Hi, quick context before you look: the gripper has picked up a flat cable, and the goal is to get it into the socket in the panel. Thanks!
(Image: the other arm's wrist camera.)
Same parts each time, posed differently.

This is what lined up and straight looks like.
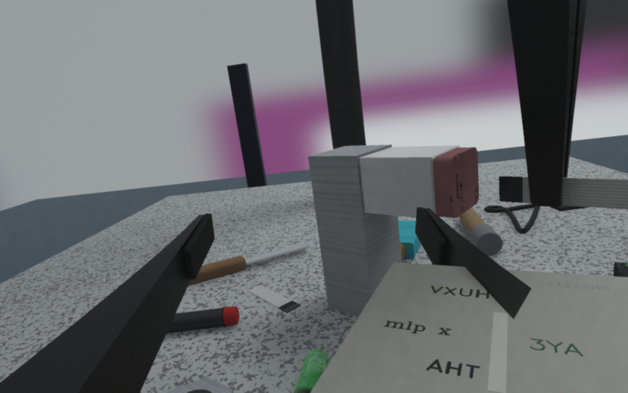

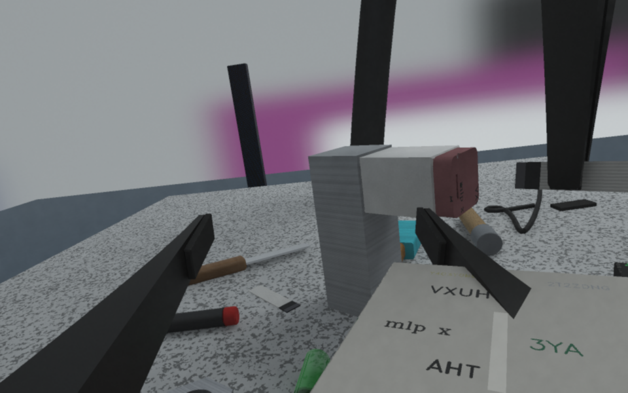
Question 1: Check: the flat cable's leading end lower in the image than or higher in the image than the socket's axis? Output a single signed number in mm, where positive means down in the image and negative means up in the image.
-6
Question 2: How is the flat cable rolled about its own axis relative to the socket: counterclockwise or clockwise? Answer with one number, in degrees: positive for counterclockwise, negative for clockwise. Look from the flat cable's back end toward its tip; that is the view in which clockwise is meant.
-17
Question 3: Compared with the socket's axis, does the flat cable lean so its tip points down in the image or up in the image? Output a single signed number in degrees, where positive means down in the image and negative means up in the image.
+1
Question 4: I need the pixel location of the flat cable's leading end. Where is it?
(515, 175)

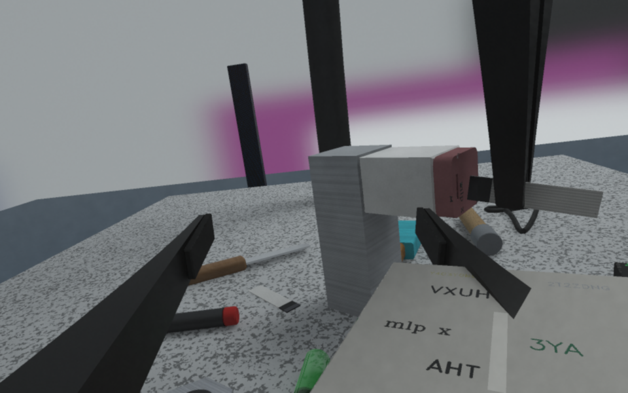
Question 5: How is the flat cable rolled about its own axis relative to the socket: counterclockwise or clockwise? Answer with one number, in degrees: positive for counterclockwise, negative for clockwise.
0
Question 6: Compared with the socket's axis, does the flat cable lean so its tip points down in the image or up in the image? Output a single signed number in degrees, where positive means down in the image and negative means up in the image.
-5
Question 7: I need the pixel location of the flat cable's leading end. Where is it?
(468, 187)

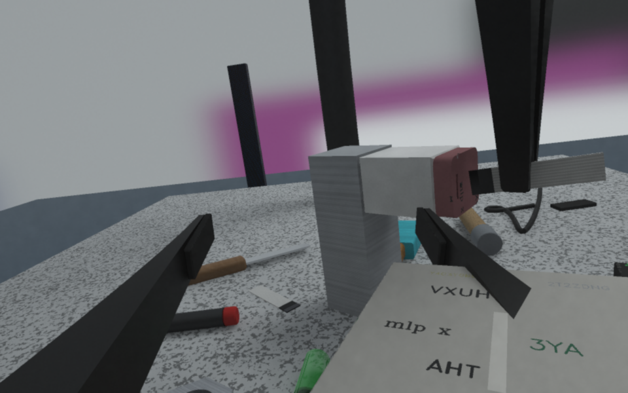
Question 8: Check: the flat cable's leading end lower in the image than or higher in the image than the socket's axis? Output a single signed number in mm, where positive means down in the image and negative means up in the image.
-2
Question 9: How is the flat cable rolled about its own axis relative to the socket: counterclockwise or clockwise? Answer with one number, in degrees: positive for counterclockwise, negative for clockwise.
0
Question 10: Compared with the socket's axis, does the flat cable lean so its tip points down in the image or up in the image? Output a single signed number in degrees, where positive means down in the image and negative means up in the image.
+10
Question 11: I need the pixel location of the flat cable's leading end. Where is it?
(470, 183)

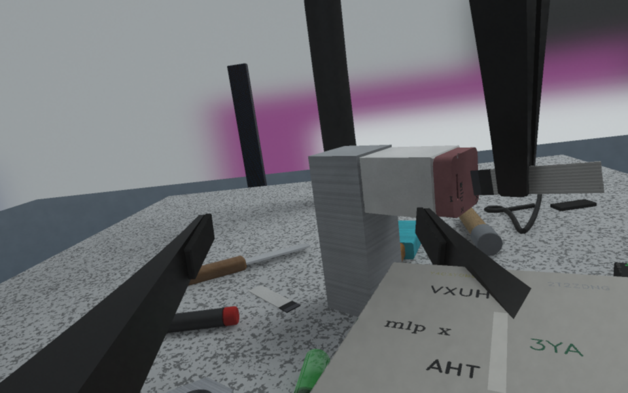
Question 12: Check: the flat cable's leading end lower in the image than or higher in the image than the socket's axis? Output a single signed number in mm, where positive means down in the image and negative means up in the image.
-2
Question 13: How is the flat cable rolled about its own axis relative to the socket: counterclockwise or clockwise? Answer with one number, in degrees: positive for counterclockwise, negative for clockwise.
0
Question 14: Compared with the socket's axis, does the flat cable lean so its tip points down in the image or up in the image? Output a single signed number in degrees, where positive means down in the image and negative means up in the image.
+4
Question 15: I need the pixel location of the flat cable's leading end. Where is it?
(472, 182)

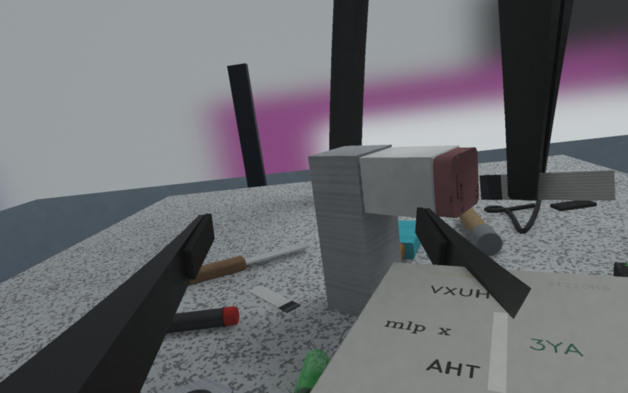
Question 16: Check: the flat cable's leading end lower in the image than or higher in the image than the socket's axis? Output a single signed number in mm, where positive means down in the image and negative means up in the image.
0
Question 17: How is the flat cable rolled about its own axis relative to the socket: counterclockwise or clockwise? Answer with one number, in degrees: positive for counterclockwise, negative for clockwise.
-5
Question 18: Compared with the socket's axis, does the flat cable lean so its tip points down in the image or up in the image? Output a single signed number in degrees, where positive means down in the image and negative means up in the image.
+3
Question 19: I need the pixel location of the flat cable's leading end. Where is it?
(480, 187)
